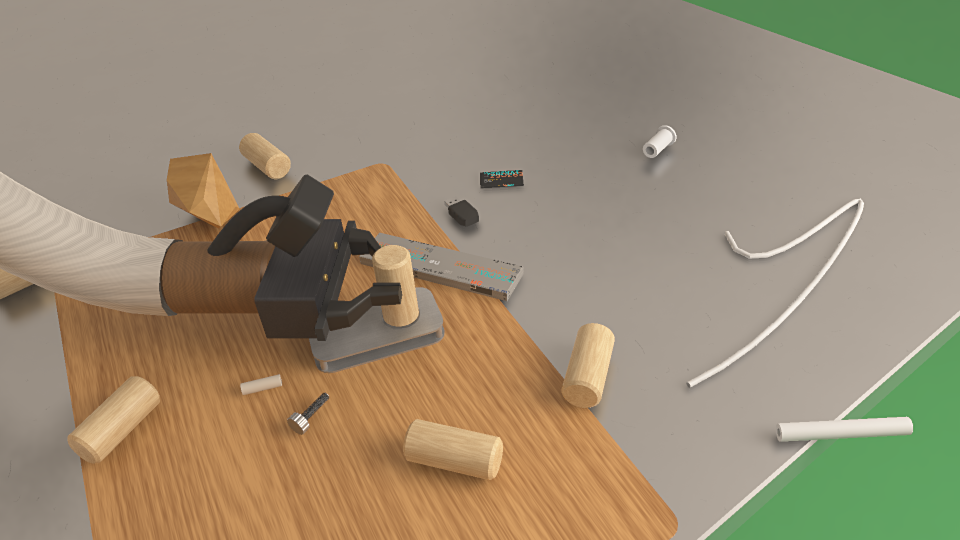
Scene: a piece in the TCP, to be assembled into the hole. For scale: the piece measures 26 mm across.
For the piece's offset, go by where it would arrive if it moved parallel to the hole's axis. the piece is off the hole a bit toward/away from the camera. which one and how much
toward, 3.0 mm
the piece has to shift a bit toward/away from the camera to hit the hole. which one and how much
away, 3.0 mm
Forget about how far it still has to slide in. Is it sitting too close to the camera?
Yes
